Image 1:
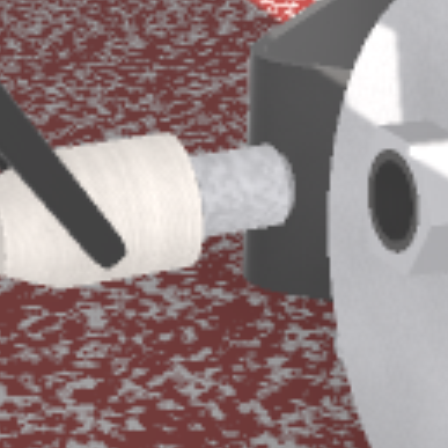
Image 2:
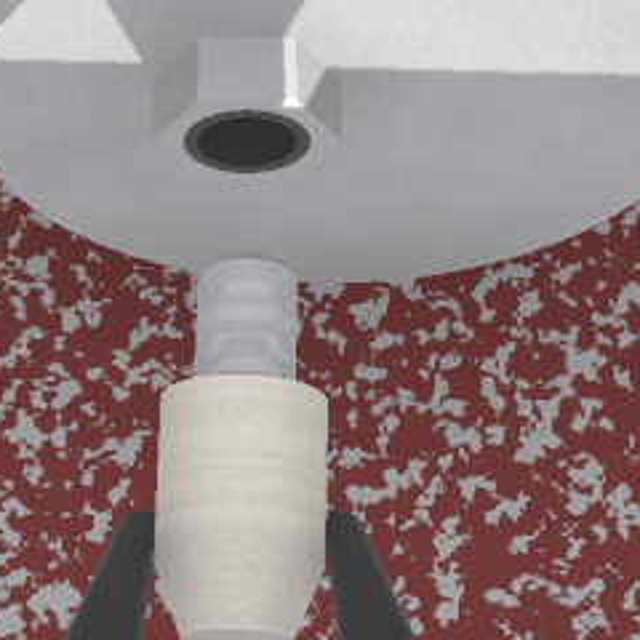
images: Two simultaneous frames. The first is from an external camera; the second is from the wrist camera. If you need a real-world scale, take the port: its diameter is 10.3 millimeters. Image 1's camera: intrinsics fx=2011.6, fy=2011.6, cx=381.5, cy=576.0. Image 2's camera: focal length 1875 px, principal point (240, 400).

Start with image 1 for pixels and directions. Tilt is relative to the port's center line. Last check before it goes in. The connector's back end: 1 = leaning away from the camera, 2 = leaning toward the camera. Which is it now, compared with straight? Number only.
1
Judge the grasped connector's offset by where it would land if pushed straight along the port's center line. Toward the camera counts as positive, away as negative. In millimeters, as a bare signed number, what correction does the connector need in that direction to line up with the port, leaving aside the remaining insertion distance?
-1.6
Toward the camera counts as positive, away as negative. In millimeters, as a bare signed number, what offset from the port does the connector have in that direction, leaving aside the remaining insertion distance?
1.6
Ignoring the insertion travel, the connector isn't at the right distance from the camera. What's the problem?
It's too close to the camera.
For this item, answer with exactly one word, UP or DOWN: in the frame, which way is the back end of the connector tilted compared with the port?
DOWN
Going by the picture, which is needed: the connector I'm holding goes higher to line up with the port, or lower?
lower
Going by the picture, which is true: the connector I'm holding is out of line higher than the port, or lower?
higher
